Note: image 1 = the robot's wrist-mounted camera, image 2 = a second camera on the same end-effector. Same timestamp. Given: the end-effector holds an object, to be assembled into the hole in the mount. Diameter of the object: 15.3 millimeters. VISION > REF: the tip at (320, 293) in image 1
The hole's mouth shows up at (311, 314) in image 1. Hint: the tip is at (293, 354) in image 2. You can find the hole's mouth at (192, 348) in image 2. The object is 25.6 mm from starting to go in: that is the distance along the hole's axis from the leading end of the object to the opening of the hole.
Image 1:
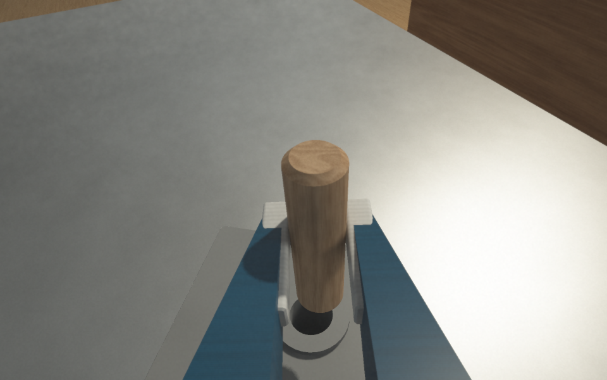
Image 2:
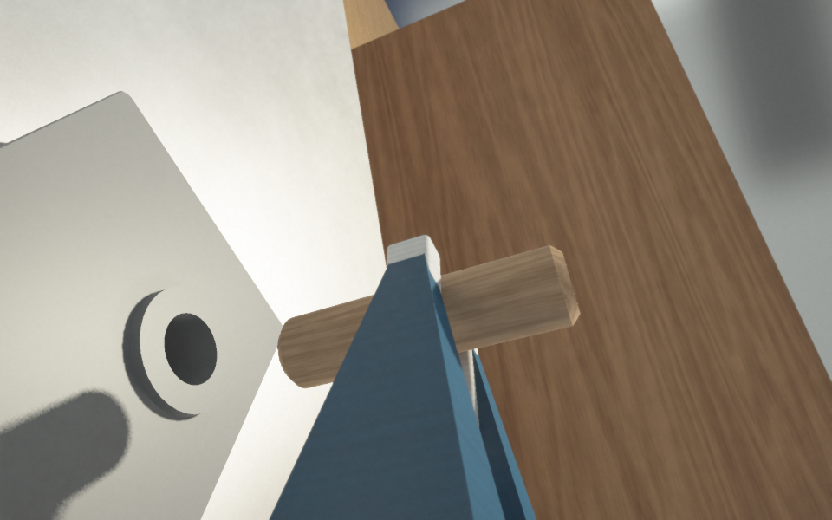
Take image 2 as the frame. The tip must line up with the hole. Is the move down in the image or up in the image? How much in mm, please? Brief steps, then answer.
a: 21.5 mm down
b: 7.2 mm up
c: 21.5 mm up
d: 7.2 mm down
Tip at (293, 354), hole at (192, 348)
Gap along the axis ≈ 25.6 mm
Pushed straight in, it lands at (195, 380)
Its miss has a component of 31.8 px down in the image
Scale that way ≈ 4.41 px/mm
Offset = 31.8 / 4.41 = 7.2 mm
=> b

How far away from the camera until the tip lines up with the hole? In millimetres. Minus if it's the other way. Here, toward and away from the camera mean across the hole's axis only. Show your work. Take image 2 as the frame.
Image 2: tip at (293, 354), hole at (192, 348)
Image 1: tip at (320, 293), hole at (311, 314)
Let g be the gap along the axis, d the offset away from image 2's camera, and s the offset downward in image 2
s ≈ 7.2 mm
In image 2 it looks 18.6 mm out along the axis: 0.77 g + 0.64 d - 0.02 s = 18.6
In image 1 it looks 3.4 mm across the axis (right is positive): 0.77 d + 0.64 s = 3.4
Solving: g = 25.6 mm, d = -1.6 mm
=> 1.6
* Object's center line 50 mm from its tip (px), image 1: (315, 185)
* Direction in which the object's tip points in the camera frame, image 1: [0.05, 0.71, 0.71]
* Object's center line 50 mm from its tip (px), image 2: (523, 294)
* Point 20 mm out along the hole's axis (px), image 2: (266, 327)
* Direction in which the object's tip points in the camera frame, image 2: [-0.93, 0.27, 0.26]
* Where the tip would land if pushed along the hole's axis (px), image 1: (321, 329)
